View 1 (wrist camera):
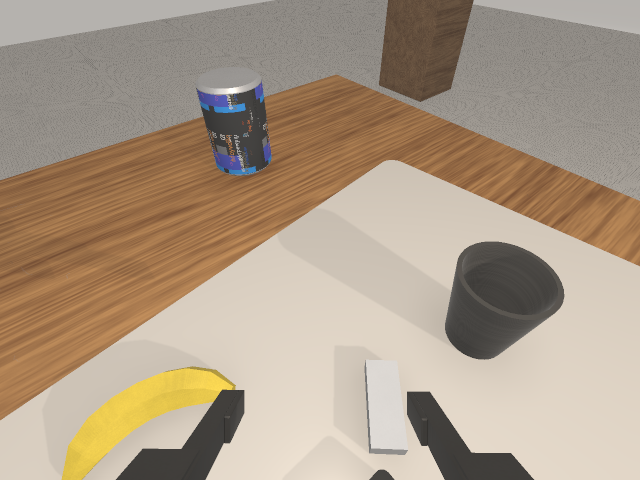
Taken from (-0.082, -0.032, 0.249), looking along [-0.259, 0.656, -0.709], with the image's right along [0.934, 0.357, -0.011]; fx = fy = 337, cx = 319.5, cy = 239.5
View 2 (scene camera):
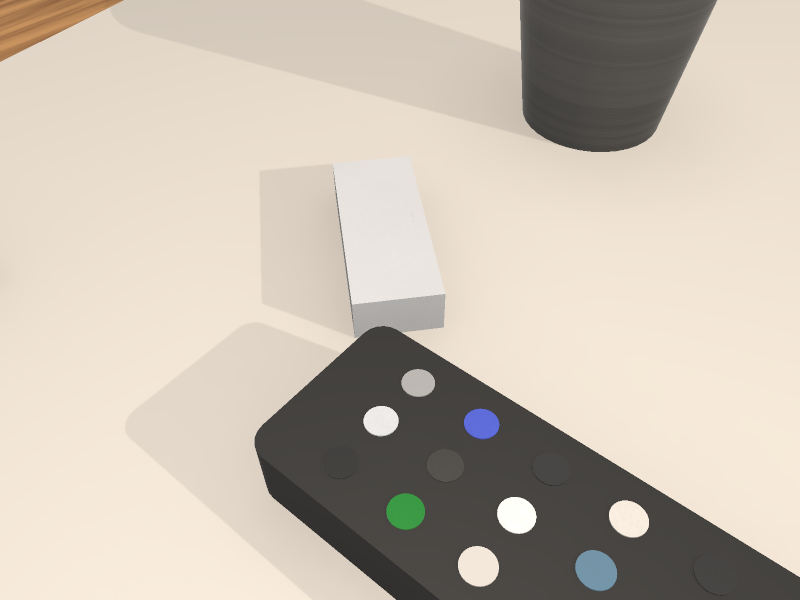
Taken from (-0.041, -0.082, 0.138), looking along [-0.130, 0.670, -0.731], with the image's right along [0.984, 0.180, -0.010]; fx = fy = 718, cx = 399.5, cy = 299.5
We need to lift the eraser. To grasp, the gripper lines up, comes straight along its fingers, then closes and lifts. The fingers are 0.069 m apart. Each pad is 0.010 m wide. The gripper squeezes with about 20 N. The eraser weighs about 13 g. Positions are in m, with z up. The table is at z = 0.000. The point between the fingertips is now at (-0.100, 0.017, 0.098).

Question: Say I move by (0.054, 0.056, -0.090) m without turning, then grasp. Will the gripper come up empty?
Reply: Yes.

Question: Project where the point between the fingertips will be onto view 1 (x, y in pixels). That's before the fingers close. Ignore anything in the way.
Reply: (428, 398)
